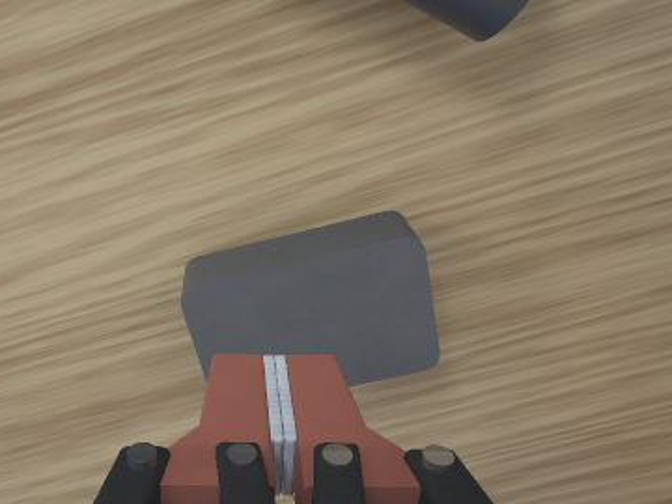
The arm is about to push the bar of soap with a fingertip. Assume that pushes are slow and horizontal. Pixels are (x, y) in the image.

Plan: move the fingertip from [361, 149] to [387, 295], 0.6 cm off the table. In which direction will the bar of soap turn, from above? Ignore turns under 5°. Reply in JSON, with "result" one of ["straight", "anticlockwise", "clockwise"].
{"result": "clockwise"}
